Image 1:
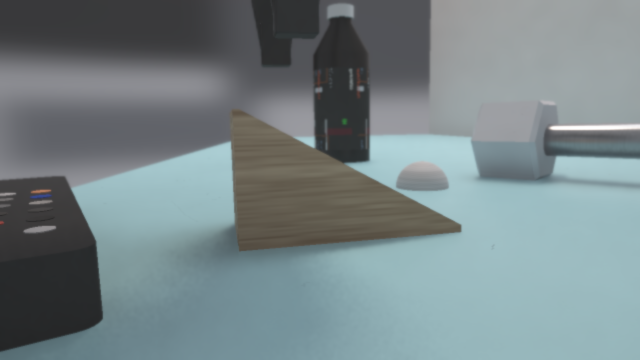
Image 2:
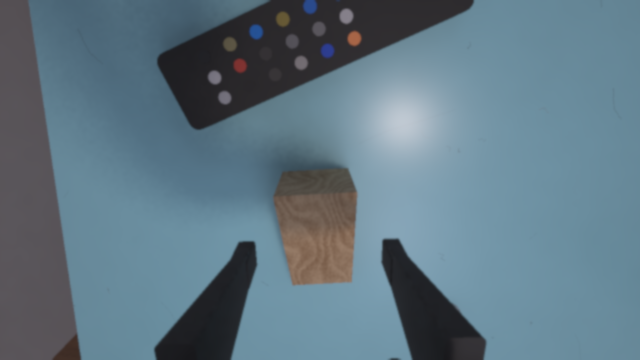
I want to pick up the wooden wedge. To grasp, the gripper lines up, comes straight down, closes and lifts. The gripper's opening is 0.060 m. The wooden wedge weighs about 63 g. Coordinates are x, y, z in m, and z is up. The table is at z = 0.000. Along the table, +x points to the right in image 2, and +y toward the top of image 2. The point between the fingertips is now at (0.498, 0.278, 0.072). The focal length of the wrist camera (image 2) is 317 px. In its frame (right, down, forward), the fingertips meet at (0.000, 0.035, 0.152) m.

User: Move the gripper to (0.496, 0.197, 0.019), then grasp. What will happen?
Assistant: The fingers miss it, and close on air.

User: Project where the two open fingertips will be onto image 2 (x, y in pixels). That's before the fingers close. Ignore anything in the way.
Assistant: (274, 317) and (358, 315)

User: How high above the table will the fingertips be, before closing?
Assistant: 0.019 m

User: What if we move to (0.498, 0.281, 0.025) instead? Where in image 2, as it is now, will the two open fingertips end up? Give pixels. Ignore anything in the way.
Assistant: (269, 211) and (366, 209)

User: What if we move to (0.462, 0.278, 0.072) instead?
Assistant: (180, 255) and (305, 252)

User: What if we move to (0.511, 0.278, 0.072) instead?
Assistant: (283, 253) and (408, 250)

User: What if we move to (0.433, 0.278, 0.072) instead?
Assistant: (119, 254) and (245, 251)

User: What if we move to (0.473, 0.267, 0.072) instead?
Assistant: (205, 273) and (328, 271)

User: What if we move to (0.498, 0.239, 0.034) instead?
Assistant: (270, 278) and (366, 276)
